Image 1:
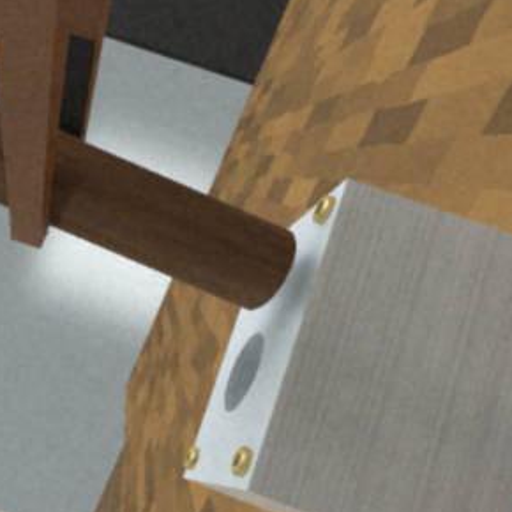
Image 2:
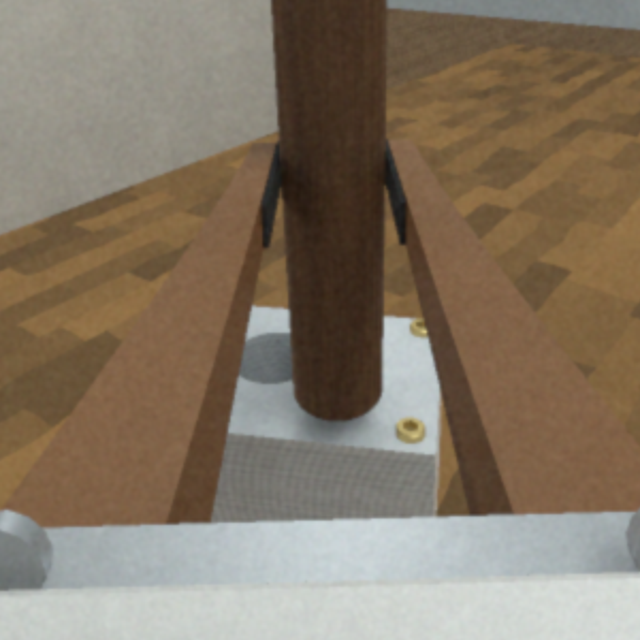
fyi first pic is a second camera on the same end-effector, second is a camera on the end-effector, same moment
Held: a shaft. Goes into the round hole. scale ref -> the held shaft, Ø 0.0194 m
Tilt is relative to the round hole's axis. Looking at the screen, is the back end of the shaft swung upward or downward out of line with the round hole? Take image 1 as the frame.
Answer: upward

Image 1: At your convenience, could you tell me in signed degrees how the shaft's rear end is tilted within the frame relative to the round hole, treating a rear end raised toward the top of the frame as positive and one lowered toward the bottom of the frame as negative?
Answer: +3.0°

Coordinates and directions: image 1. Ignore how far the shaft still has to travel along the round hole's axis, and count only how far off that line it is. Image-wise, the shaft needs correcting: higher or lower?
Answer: Lower

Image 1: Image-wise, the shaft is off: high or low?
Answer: High

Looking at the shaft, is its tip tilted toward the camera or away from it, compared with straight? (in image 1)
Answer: away

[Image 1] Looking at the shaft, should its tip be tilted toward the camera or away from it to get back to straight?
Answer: toward

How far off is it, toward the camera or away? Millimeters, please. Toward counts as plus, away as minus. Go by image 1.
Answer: +11.3 mm
